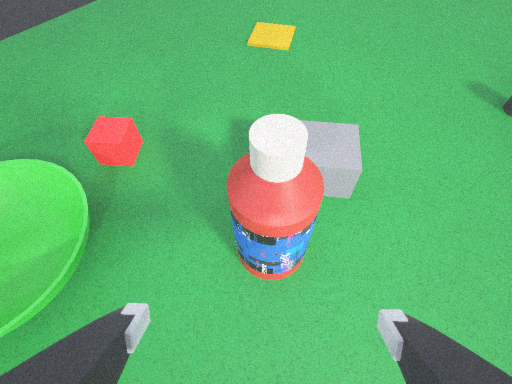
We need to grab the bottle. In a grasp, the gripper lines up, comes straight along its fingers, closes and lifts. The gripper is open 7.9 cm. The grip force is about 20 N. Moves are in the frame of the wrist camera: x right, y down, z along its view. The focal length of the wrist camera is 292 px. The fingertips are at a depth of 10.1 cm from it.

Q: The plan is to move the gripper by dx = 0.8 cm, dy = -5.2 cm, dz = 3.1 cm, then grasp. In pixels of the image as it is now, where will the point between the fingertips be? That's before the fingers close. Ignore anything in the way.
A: (278, 172)

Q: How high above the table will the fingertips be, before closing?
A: 12.8 cm

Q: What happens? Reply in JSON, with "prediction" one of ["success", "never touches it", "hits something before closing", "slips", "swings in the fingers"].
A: {"prediction": "never touches it"}

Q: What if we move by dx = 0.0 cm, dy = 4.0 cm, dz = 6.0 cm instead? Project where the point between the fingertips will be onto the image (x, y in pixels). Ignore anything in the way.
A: (260, 341)

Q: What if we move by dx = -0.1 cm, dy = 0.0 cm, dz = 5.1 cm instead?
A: (259, 274)

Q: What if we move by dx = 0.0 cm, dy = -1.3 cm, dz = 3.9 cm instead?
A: (260, 253)

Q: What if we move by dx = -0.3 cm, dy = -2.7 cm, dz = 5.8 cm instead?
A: (253, 221)
